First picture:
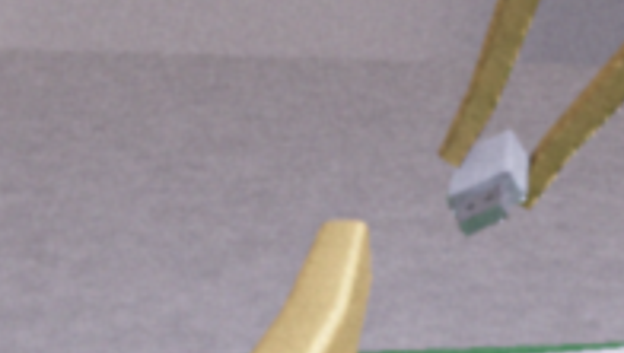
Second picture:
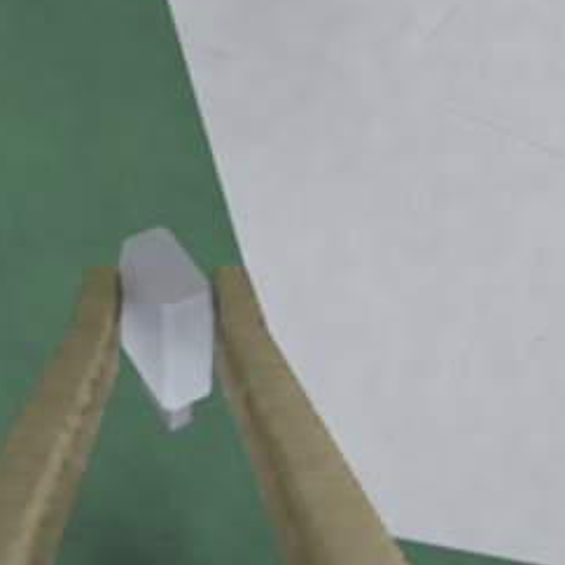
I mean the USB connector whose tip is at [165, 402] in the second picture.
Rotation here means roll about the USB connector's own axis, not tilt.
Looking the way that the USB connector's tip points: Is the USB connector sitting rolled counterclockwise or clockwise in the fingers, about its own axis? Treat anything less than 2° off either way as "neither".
Counterclockwise
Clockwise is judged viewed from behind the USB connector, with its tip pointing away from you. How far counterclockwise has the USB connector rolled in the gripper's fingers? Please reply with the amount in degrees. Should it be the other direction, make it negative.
29
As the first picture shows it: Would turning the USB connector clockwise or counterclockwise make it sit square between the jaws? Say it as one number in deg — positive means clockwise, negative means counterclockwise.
-29
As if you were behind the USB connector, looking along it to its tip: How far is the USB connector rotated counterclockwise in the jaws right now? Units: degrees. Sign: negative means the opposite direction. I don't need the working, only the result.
29
